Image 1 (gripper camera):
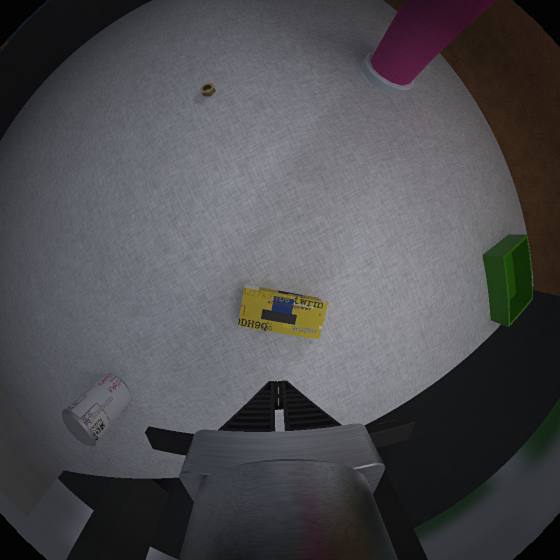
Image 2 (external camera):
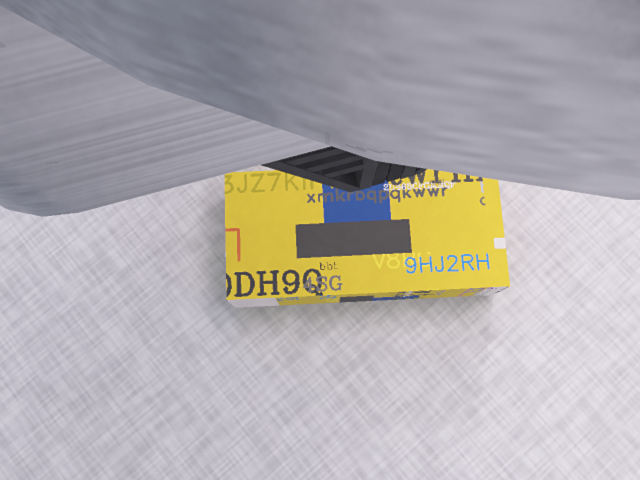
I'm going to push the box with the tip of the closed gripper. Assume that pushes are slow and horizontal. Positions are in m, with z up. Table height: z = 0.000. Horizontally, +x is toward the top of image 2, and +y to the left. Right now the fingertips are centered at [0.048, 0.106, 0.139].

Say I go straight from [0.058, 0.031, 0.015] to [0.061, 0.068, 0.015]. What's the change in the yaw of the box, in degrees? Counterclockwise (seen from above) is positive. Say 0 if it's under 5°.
0
